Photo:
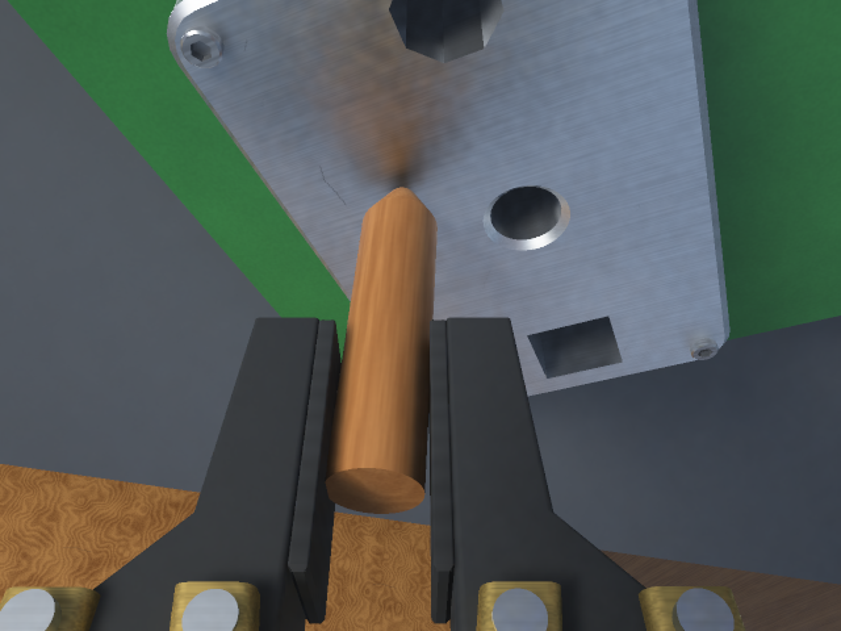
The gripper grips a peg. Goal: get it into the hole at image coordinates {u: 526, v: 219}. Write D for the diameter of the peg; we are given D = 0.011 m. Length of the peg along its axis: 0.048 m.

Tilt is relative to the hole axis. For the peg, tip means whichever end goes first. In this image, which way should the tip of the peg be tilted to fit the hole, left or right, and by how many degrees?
Left, 3 degrees
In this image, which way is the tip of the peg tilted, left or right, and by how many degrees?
Right, 3 degrees
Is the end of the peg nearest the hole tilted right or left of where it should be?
right
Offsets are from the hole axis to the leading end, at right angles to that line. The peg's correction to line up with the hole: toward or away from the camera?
Away
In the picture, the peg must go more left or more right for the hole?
More right
